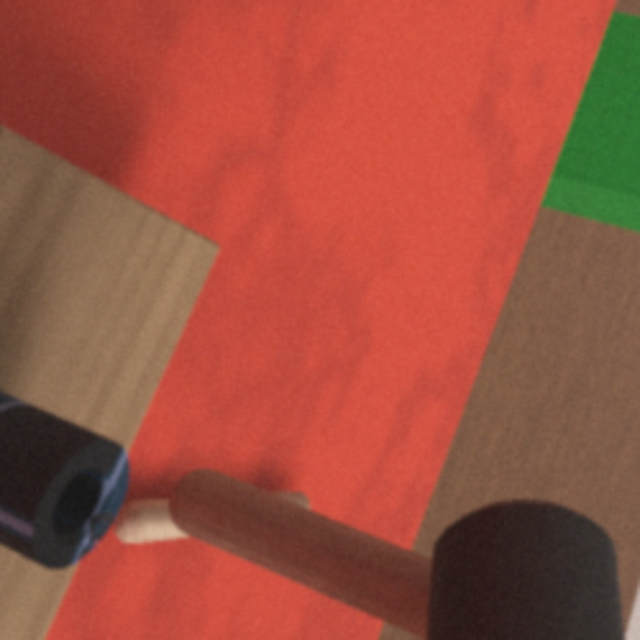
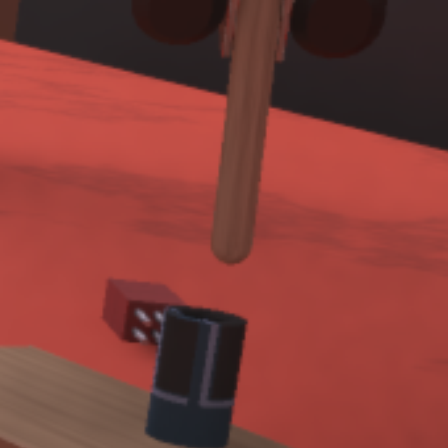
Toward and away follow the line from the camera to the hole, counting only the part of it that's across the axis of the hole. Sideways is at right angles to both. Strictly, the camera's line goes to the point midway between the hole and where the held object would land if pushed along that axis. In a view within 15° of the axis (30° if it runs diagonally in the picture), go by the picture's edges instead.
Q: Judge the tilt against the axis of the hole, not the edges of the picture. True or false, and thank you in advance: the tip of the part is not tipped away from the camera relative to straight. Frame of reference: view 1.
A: True

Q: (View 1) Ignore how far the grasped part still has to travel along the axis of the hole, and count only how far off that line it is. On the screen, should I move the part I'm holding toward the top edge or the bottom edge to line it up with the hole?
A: bottom

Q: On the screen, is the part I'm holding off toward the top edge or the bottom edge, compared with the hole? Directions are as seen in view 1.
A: top
